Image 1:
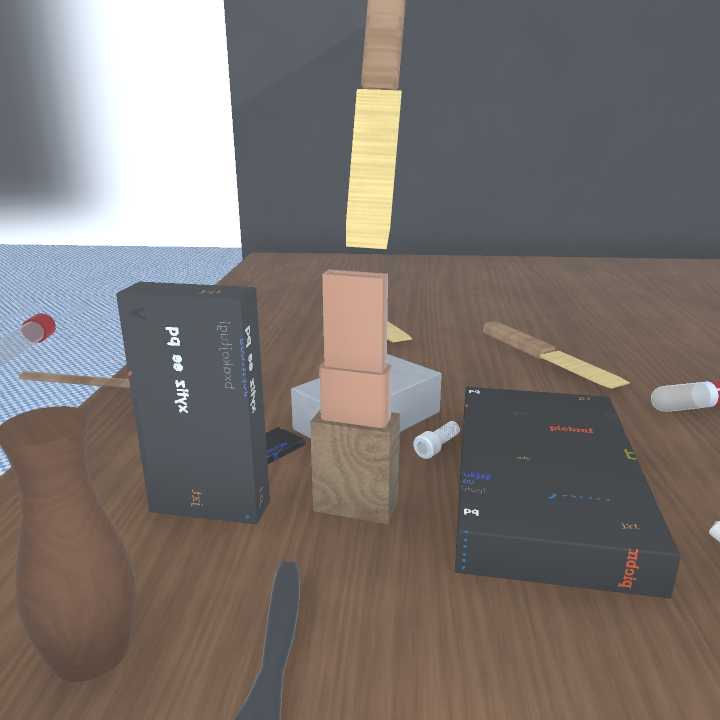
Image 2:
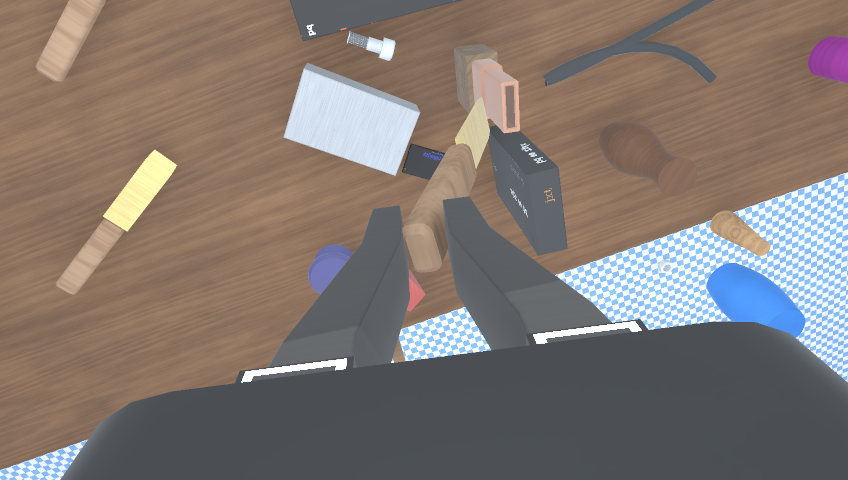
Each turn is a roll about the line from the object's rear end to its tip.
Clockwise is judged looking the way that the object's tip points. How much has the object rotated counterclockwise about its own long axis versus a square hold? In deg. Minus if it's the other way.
9

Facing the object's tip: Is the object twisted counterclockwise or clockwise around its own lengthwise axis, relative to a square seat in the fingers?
Clockwise

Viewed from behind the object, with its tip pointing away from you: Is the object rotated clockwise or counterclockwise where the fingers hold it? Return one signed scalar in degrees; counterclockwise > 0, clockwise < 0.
9

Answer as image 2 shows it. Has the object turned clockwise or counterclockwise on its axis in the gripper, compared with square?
Counterclockwise
